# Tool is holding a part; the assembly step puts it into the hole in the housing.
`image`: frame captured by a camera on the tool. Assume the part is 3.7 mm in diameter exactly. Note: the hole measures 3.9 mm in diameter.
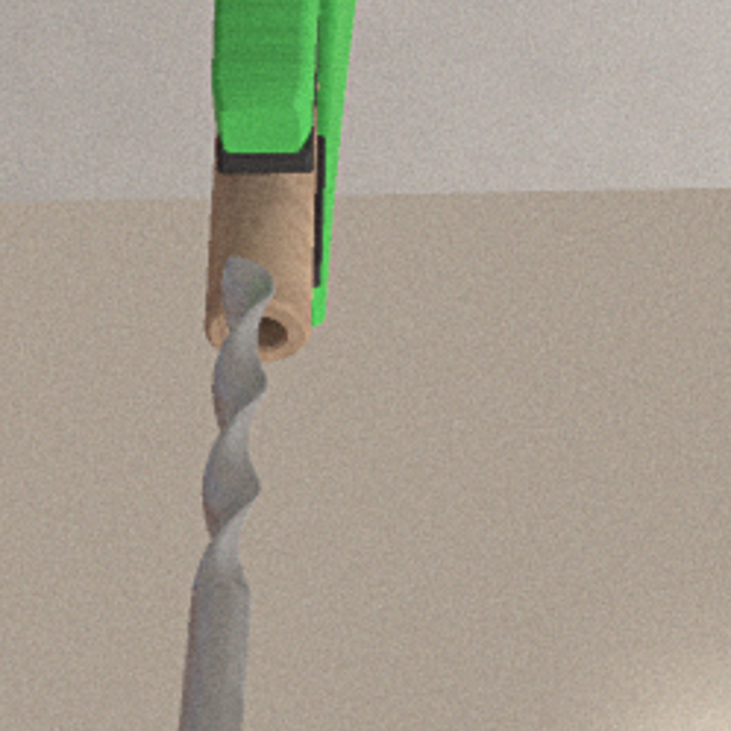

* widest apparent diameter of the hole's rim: 54 px
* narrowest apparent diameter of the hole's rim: 33 px
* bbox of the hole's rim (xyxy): [230, 318, 284, 350]
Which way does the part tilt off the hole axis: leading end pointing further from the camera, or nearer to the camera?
further
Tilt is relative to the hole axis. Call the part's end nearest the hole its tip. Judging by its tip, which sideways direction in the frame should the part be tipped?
Left
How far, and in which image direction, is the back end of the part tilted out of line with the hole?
2° to the left
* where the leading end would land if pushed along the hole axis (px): (250, 257)
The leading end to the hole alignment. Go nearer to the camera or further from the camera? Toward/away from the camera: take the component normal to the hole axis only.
further
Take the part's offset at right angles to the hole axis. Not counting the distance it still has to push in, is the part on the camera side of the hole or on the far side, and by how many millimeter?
On the camera side, 9 mm.
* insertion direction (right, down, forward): [0.00, -0.86, 0.52]
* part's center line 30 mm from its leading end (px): (220, 612)
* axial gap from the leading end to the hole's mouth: 1 mm
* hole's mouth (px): (257, 334)
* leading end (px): (250, 270)
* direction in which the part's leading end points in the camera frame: [0.01, -0.76, 0.65]
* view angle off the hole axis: 53°
